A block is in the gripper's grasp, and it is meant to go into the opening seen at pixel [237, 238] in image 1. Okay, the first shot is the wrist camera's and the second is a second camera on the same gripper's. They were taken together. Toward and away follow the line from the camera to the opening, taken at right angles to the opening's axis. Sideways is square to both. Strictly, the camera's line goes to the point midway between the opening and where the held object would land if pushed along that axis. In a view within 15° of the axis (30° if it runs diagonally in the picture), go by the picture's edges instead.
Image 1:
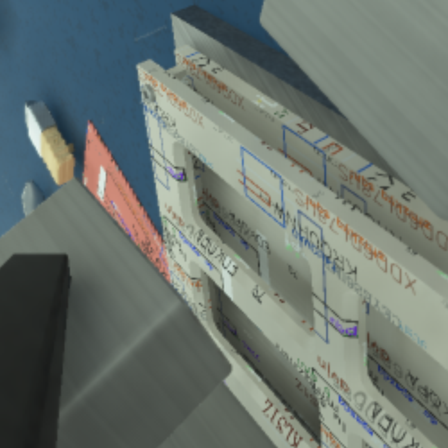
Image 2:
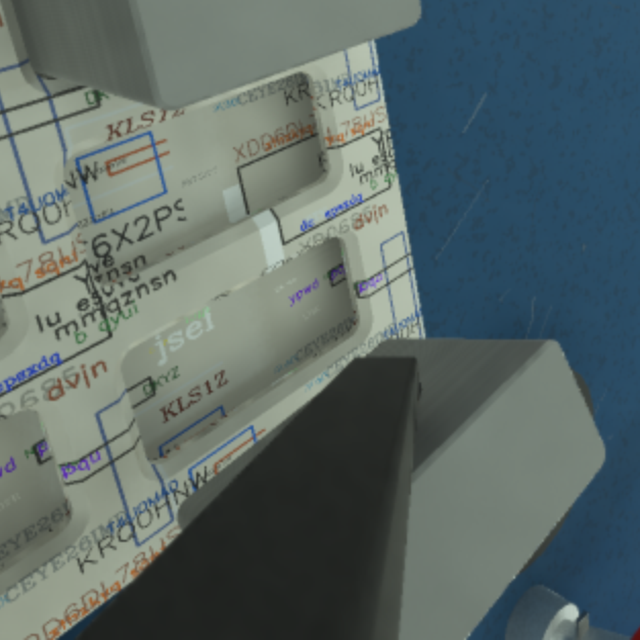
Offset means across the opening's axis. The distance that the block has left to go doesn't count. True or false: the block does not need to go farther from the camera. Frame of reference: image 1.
False
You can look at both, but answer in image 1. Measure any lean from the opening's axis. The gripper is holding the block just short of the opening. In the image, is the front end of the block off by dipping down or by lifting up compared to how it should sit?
up
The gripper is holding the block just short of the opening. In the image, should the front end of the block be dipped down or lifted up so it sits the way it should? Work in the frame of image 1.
down
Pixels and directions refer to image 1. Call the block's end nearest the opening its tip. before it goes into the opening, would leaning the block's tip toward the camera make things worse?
yes
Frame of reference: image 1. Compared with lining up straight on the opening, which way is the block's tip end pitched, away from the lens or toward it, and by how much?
Toward the lens, 14°
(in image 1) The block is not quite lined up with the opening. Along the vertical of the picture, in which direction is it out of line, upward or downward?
Upward
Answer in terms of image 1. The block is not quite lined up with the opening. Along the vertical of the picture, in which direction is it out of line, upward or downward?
Upward
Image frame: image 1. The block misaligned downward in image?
No
